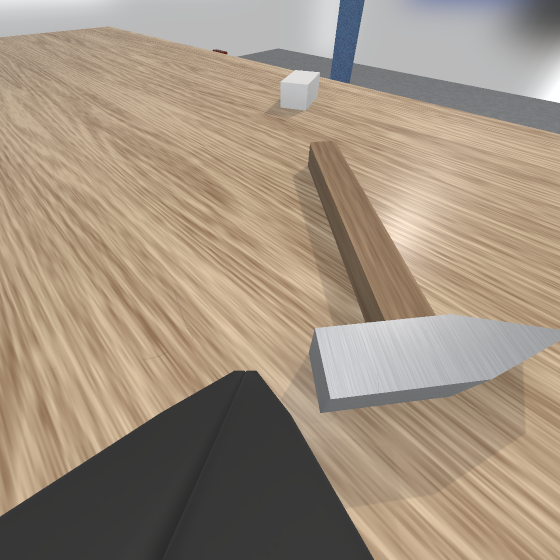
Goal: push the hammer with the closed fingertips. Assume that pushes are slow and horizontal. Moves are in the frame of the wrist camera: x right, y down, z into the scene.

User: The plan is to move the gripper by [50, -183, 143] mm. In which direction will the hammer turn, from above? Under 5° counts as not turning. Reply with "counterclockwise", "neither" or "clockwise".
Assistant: neither

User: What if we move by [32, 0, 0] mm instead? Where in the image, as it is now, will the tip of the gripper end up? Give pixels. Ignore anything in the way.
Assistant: [324, 379]
